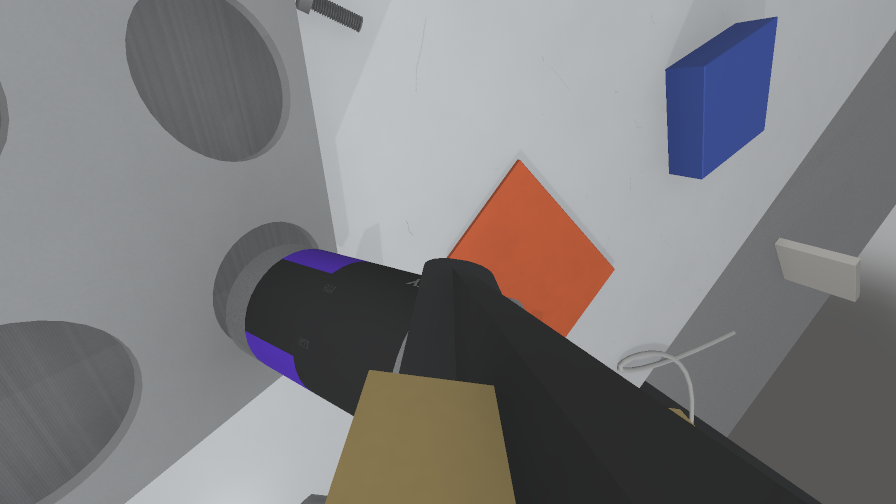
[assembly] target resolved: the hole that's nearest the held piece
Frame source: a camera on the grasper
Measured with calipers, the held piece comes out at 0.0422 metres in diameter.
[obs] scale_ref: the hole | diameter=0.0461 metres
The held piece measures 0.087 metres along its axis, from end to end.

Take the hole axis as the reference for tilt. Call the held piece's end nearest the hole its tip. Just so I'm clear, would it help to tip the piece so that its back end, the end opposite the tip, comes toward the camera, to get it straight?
No
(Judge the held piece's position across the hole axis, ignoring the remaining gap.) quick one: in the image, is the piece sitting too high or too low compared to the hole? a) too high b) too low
b
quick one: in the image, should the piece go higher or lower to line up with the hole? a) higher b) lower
a
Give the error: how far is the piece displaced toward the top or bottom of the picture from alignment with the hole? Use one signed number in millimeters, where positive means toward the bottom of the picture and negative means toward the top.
+4.6 mm
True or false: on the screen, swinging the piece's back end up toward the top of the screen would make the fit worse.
False
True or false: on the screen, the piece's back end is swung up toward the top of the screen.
False
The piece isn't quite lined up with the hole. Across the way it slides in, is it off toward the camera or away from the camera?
away
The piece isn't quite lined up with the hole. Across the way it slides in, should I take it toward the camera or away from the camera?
toward
